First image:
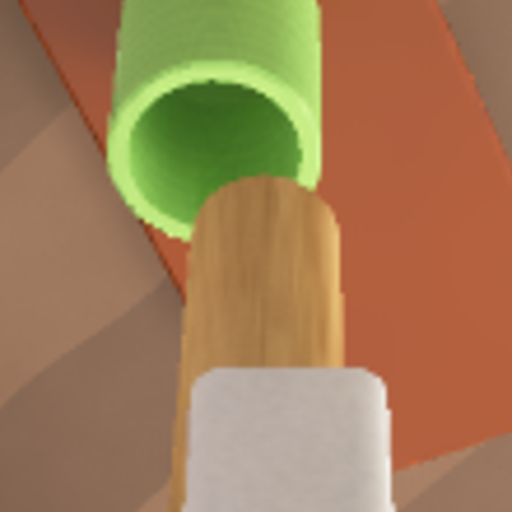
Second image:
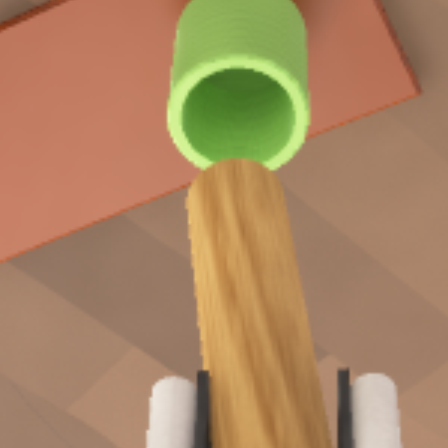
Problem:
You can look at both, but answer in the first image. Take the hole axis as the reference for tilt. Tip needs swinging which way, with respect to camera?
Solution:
Toward the camera.
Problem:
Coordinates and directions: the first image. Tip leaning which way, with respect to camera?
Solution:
Away from the camera.
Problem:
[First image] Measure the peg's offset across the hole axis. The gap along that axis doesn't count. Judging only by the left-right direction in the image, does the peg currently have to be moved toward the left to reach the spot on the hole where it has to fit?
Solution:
Yes
